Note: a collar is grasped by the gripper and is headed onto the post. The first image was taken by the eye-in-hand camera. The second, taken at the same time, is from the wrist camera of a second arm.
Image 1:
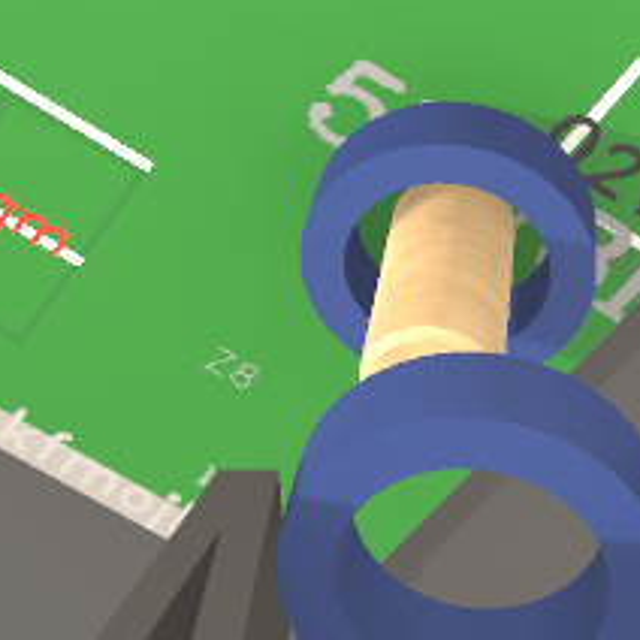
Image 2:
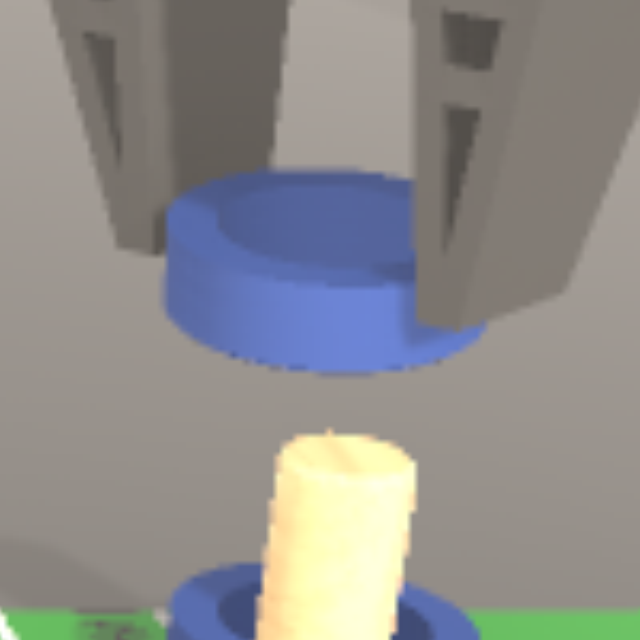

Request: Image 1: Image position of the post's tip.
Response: (429, 389)
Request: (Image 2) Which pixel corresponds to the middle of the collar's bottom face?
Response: (325, 310)
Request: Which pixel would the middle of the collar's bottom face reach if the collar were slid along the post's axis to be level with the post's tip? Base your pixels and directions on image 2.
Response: (307, 437)
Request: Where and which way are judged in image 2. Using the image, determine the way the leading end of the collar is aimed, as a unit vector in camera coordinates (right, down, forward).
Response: [-0.03, 0.82, 0.58]
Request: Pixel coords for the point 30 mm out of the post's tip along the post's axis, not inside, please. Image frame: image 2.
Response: (407, 52)
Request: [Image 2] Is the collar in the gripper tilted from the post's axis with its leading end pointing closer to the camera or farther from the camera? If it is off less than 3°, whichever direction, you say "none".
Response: Farther
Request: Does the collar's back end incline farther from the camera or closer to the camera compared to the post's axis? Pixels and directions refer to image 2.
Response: Closer
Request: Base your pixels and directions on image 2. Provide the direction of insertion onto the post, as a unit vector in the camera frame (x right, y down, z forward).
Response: [-0.10, 0.85, 0.51]
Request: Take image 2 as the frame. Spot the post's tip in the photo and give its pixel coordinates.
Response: (349, 455)
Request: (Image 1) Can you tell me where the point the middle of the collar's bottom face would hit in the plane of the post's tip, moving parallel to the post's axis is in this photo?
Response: (488, 397)
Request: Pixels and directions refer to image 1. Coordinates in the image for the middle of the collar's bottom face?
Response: (478, 506)
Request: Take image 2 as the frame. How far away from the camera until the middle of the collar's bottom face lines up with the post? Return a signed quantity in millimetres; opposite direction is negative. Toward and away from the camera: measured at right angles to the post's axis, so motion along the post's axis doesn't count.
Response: -2.8
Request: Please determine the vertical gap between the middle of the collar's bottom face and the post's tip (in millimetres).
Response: 9.9
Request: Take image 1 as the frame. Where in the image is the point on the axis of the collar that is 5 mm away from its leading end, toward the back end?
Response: (473, 563)
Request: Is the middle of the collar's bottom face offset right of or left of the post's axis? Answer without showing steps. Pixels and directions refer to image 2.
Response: Left
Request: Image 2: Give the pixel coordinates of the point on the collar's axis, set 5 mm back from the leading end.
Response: (329, 246)
